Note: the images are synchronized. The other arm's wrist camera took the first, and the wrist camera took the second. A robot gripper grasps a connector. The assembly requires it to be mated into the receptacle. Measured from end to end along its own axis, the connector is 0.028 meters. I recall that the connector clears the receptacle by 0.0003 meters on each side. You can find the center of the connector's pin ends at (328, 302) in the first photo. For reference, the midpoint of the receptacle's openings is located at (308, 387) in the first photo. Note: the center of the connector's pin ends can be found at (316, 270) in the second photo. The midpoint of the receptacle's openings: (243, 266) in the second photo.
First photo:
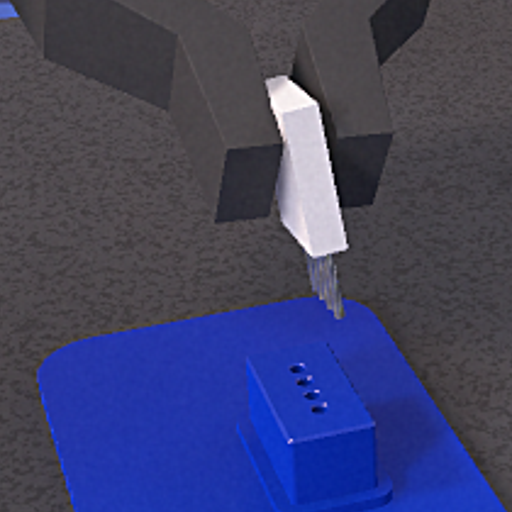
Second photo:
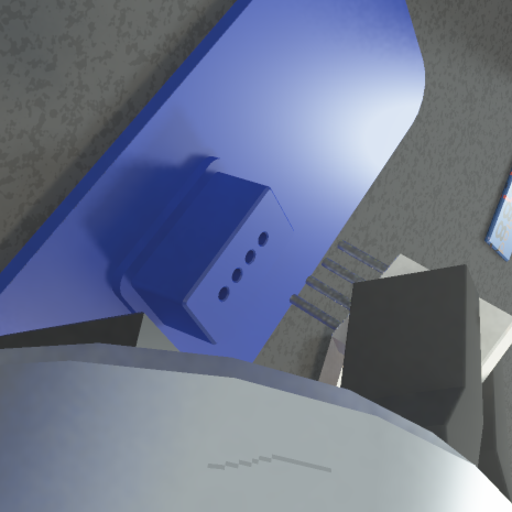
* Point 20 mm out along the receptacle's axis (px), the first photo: (300, 255)
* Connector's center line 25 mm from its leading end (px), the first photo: (289, 118)
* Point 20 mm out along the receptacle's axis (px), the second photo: (355, 305)
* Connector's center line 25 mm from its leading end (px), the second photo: (463, 358)
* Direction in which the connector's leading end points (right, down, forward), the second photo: [-0.80, -0.44, 0.41]
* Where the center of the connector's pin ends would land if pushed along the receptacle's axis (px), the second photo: (242, 245)
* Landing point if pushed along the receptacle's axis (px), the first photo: (332, 390)
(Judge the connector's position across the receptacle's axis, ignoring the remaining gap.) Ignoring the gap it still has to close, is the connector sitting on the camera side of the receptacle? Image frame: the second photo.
Yes
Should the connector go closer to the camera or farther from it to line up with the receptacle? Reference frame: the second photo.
Farther
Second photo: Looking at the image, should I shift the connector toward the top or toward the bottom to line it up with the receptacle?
Shift it toward the bottom of the image.
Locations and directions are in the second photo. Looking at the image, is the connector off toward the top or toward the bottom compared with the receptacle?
It's off toward the top of the image.
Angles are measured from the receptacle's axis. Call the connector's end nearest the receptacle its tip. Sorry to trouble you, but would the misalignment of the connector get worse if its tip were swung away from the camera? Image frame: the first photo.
No
